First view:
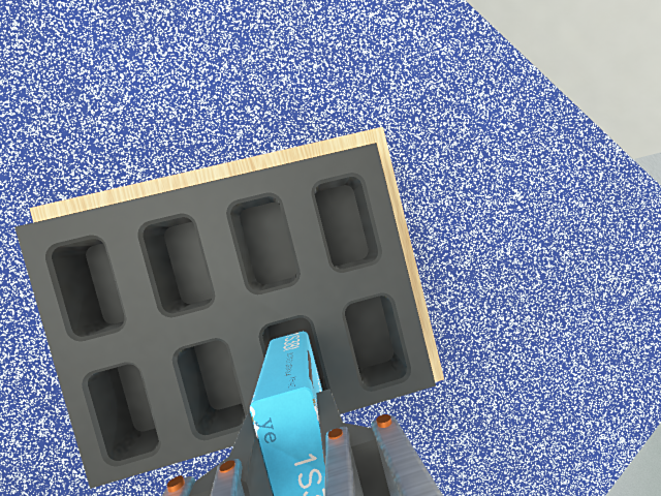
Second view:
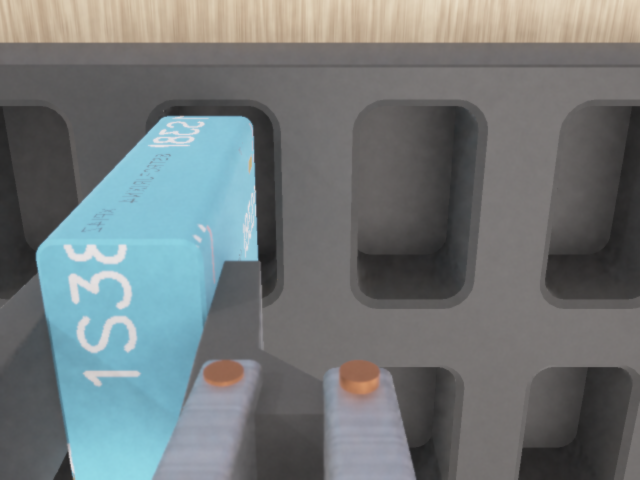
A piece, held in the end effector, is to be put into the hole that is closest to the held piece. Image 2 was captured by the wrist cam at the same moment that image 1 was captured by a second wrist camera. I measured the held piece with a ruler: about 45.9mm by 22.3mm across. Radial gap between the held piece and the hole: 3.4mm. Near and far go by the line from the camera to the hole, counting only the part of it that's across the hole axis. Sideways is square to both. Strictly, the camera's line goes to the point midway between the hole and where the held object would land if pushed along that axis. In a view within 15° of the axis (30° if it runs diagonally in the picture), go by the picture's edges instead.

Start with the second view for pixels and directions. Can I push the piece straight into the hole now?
Yes. It's lined up and straight, so push it straight in.

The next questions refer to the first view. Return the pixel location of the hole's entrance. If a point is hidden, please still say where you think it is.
(295, 365)

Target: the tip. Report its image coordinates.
(297, 373)

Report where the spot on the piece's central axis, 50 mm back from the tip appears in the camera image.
(296, 418)

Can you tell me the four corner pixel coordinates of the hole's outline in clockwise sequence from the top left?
(259, 329), (308, 315), (330, 400), (282, 414)

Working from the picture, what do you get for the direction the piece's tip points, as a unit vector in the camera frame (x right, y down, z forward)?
[-0.09, -0.02, 1.00]

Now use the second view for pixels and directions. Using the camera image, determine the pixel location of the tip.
(210, 208)

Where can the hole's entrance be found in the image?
(217, 210)

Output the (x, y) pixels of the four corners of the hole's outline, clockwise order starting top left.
(151, 107), (272, 107), (277, 302), (168, 302)

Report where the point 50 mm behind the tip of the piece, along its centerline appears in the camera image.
(170, 303)

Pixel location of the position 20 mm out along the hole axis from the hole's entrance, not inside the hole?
(205, 240)

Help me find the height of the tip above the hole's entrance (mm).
6.4 mm

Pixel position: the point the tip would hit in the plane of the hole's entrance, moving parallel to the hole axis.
(214, 200)

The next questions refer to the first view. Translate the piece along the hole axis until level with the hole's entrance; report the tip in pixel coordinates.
(297, 369)

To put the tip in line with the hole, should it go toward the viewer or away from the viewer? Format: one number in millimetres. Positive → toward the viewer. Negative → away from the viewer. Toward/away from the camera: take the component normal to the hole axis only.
+2.4

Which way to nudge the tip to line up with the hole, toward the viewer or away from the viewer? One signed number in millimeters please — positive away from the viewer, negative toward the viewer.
-2.4
